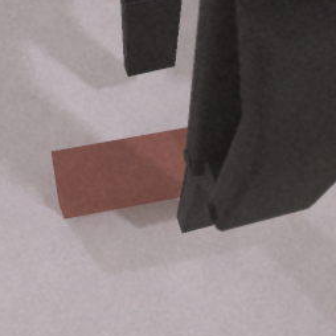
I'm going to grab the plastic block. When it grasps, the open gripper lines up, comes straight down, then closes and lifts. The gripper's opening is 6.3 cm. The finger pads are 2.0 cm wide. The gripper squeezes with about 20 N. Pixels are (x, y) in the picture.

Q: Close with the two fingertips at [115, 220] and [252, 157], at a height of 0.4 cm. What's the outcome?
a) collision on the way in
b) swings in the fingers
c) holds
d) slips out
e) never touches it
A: a
